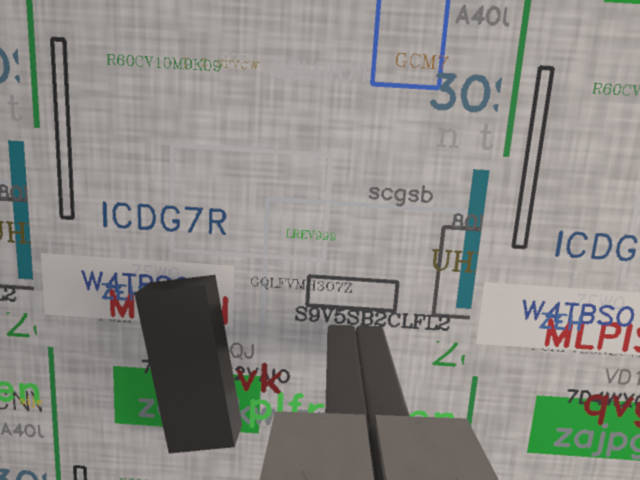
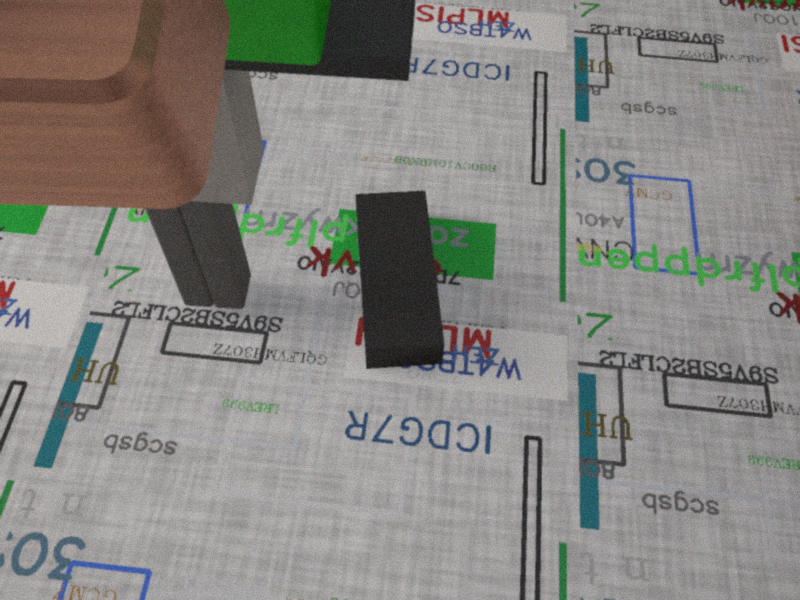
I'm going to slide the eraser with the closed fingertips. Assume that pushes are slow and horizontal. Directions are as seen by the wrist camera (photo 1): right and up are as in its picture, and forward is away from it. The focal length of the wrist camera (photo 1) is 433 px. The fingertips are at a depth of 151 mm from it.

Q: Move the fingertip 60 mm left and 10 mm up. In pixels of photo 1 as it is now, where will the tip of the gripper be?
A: (183, 315)

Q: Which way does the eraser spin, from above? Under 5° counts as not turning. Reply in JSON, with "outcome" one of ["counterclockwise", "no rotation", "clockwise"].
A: {"outcome": "counterclockwise"}
